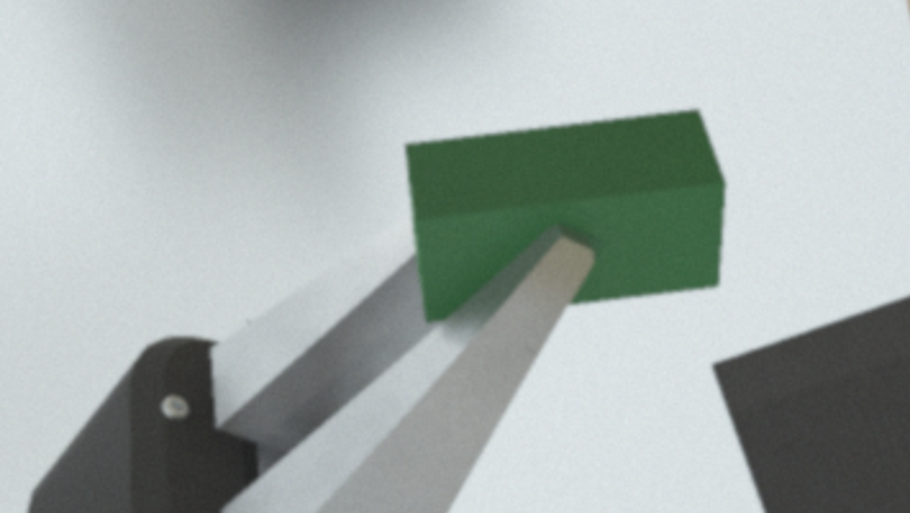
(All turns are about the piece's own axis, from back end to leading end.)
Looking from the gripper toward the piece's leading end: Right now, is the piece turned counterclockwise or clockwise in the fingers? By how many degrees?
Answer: 2 deg counterclockwise

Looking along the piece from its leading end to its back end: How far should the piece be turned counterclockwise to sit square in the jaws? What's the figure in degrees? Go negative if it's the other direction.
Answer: 2

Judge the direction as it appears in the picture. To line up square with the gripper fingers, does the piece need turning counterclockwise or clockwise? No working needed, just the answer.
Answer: counterclockwise
